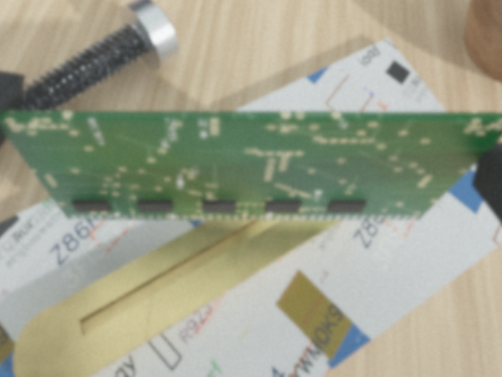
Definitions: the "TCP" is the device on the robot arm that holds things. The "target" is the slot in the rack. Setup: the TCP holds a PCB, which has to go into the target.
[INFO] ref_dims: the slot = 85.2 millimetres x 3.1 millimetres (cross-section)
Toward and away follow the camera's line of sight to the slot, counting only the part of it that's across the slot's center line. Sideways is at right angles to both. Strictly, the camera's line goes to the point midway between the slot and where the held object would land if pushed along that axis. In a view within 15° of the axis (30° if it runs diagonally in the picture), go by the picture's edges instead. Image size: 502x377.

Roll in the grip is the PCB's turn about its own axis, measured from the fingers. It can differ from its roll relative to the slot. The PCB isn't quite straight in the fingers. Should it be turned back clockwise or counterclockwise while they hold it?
It should be turned back clockwise, 5.6 degrees.
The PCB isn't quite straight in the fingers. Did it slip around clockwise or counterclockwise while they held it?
It slipped around counterclockwise, 5.6 degrees.
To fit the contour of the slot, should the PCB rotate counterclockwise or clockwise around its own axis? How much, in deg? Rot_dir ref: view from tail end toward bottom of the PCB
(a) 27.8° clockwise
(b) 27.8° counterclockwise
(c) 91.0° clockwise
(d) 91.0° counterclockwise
b
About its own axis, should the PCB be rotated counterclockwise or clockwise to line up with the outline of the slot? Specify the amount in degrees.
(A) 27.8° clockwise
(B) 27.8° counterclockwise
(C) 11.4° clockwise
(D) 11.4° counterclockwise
B
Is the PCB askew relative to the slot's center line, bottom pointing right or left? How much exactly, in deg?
Right, 5.5°
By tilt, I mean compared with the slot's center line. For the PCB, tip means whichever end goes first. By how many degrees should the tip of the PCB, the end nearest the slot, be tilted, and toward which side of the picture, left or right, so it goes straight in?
5.5° to the left
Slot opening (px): [251, 229]
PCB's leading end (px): [243, 216]
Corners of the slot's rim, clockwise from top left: [81, 318], [378, 148], [385, 158], [85, 334]
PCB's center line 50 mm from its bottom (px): [254, 134]
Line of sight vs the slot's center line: 15.5°
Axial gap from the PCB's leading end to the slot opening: 5.0 mm
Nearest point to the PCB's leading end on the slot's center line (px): [254, 224]
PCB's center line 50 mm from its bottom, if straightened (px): [285, 139]
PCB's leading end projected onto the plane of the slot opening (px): [240, 221]
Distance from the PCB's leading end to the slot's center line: 3.0 mm
